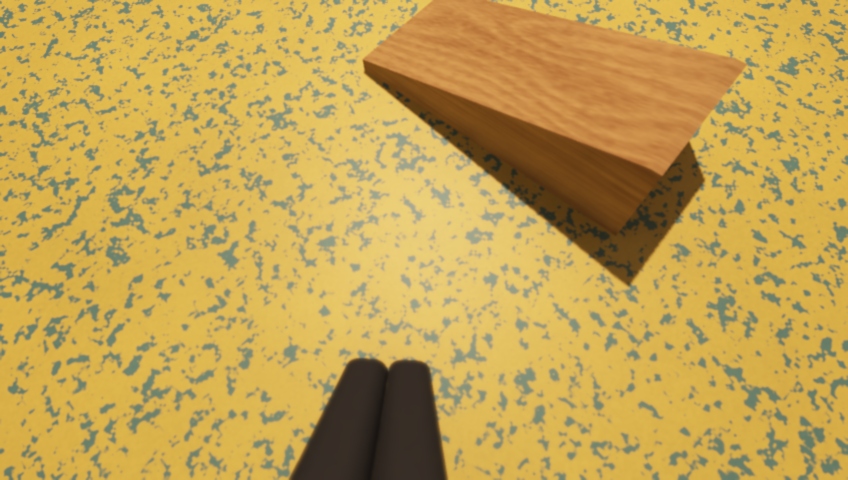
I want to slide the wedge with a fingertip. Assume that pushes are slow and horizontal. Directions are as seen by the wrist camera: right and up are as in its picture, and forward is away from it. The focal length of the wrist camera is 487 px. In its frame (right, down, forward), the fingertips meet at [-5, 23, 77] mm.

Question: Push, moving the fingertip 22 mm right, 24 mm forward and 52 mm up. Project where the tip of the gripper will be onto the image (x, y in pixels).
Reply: [504, 103]

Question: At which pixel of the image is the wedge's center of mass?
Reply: [558, 98]

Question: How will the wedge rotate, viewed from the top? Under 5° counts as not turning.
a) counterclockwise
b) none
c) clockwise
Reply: c
